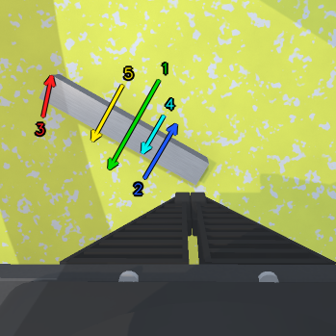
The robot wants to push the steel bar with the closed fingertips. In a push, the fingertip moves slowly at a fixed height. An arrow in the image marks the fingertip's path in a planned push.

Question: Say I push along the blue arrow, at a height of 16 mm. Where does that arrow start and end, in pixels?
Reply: From [144, 177] to [175, 125]

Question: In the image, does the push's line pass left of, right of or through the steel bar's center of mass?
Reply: Right of it

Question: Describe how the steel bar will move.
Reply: It slides, and turns counterclockwise by about 30° (seen from above).
